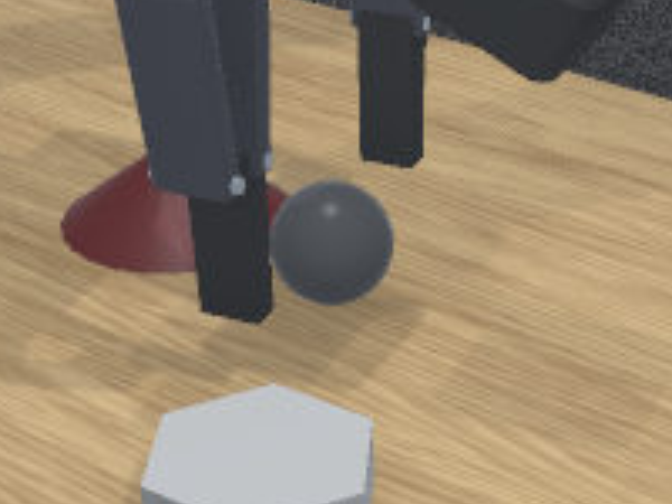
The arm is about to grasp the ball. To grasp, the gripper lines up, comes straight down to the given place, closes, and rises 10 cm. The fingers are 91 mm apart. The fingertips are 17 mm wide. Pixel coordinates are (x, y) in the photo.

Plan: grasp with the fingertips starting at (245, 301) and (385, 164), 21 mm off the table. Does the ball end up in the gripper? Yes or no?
Yes
